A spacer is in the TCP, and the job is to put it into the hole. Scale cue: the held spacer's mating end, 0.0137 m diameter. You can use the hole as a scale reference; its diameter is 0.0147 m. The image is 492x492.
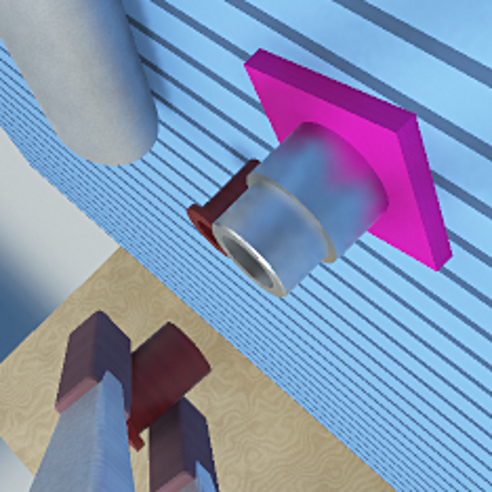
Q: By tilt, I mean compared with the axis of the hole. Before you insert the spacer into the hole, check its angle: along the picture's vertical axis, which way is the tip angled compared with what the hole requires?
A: Down

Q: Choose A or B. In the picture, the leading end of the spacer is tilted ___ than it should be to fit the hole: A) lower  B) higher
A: A

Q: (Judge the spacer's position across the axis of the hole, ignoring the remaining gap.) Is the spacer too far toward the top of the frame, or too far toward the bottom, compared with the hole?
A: Too far toward the bottom

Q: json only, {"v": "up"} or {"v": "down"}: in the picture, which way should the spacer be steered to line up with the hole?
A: {"v": "up"}

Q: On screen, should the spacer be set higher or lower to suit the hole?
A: higher

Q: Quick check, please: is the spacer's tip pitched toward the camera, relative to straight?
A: No

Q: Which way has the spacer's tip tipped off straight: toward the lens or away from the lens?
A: Away from the lens, by 6°.

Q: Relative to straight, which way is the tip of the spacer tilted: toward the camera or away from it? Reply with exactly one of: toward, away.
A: away

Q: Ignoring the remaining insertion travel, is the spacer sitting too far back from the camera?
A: Yes.

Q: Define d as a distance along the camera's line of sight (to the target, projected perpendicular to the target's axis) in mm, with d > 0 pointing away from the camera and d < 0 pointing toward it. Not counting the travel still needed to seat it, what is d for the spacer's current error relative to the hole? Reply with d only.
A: 3
